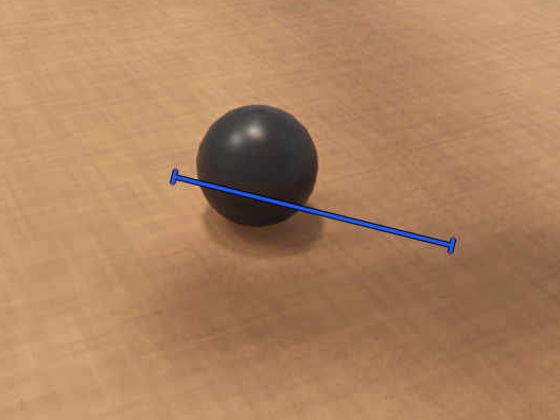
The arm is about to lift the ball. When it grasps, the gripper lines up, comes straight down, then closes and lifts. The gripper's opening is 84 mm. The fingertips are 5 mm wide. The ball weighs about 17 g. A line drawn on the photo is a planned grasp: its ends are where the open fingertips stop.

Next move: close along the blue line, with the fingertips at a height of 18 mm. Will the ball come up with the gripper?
No.
